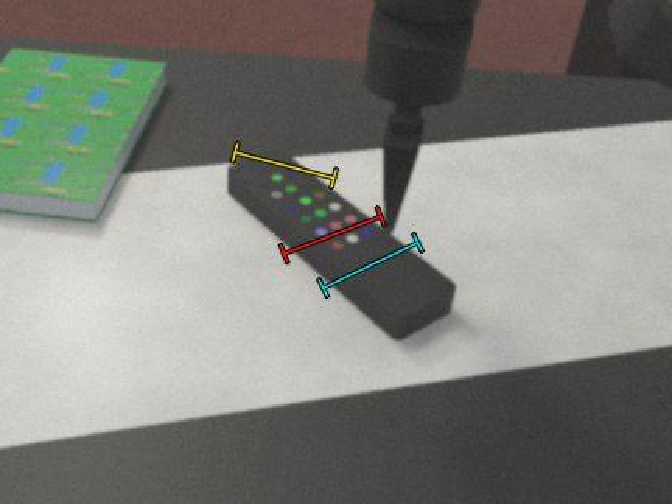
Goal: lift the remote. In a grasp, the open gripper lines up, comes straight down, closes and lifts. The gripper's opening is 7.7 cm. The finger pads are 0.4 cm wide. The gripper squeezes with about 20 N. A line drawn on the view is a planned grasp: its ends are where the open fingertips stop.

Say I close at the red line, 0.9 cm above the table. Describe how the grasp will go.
It's held firmly, and lifts cleanly.
